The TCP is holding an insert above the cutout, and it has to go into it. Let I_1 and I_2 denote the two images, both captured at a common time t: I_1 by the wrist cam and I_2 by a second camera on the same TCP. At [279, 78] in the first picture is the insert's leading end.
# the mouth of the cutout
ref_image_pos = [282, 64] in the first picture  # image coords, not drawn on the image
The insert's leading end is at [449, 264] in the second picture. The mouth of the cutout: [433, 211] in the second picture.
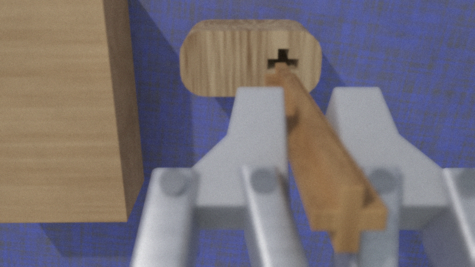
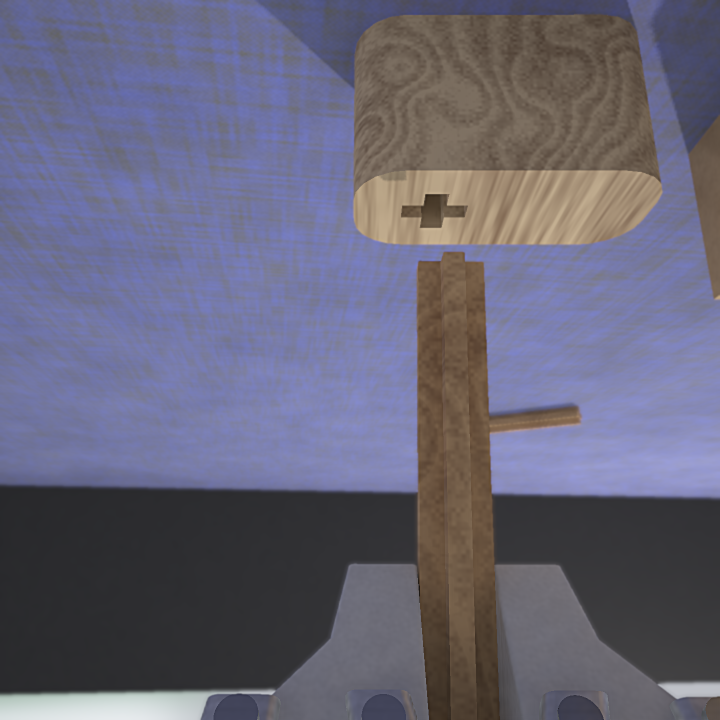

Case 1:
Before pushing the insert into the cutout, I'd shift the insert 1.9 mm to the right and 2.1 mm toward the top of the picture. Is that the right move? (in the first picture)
No. Tilt the insert's back end 2 degrees toward the bottom of the picture, pivoting on its tip. Then make that move, and slide it straight in.
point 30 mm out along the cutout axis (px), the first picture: [293, 89]
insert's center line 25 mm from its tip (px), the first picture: [289, 99]
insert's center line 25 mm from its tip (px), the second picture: [452, 429]
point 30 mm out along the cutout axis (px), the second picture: [440, 394]
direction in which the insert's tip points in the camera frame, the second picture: [0.02, -0.96, 0.26]
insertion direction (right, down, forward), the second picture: [0.00, -0.95, 0.30]
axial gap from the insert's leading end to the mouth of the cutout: 10.3 mm
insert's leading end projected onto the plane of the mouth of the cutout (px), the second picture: [447, 204]
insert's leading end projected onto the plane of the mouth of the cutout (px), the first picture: [277, 70]
